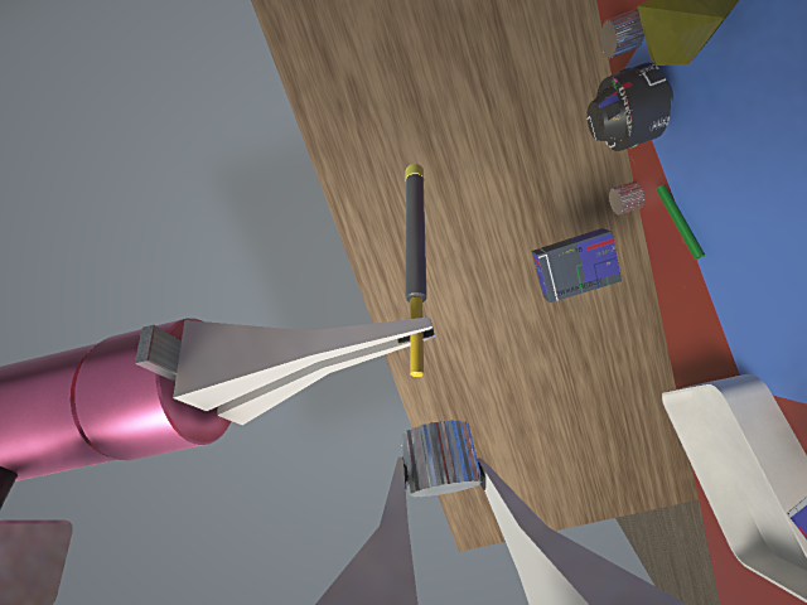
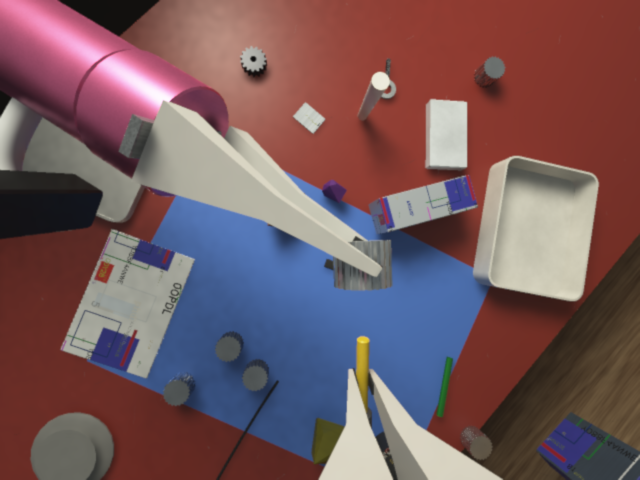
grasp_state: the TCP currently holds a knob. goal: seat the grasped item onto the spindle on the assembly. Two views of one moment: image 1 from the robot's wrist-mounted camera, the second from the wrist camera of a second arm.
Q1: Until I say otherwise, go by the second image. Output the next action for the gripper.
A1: Swing the knob's rear end 3 deg right and 9 deg closer to the camera, pivoting on its leading end. Shift the knob 0.7 mm right and 6.9 mm closer to the camera. Then push it straight on.
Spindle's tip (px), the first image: (417,375)
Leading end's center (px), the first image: (434,431)
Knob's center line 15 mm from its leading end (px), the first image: (442,470)
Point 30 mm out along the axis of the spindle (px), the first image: (418,446)
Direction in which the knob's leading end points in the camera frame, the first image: [-0.15, -0.83, 0.54]
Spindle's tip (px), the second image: (363,338)
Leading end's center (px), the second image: (362,285)
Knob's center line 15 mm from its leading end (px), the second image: (361,255)
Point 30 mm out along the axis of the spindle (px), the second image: (364,278)
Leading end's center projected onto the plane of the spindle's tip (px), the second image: (361,332)
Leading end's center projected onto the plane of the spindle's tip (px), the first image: (433,374)

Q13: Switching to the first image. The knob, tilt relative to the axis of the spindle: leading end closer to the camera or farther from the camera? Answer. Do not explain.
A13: Farther
